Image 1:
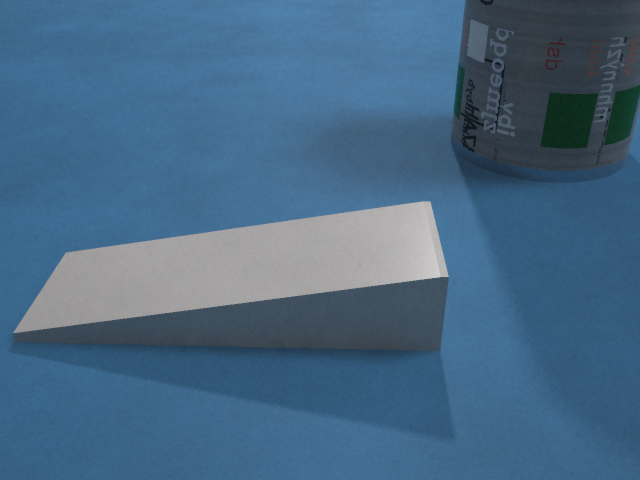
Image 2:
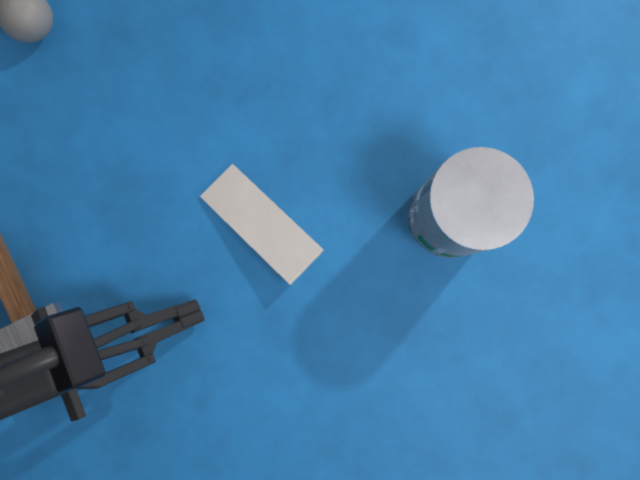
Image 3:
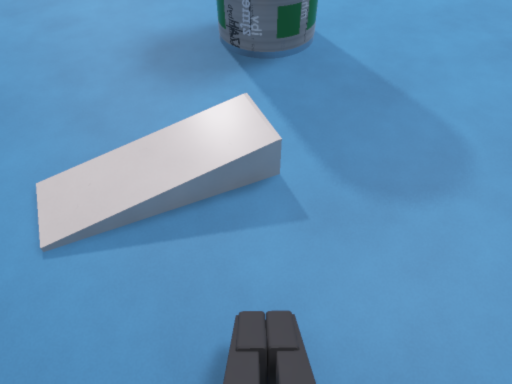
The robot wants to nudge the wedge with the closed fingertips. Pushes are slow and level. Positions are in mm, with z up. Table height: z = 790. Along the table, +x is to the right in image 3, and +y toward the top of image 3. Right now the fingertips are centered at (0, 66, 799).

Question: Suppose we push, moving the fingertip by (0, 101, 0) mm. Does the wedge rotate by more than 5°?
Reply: Yes
